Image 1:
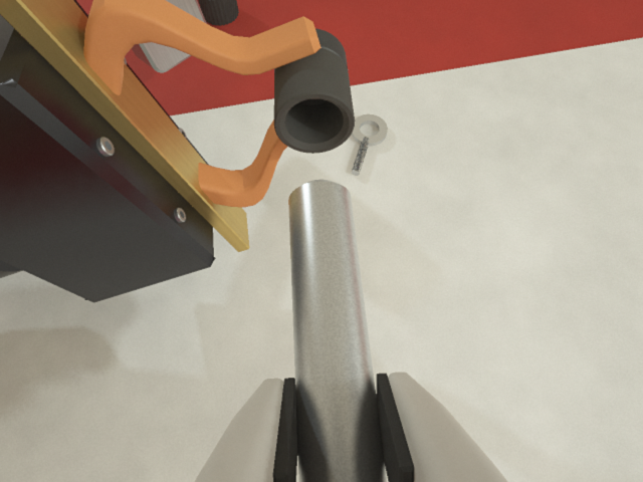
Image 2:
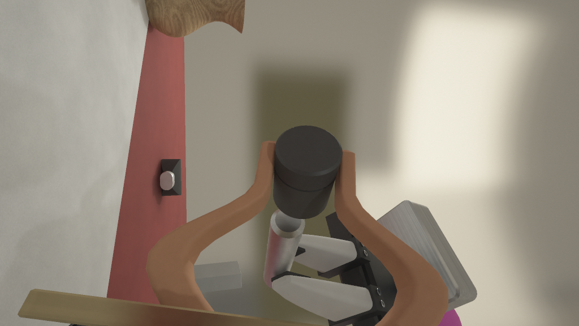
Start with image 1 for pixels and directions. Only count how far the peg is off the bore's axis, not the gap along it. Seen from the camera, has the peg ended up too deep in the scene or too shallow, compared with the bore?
Too deep
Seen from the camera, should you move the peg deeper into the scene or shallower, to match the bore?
Shallower
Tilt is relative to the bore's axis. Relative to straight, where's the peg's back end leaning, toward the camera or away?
It's leaning away from the camera.
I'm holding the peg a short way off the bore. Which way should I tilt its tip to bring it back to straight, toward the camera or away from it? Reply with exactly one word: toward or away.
away
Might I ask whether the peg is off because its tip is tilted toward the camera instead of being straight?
Yes
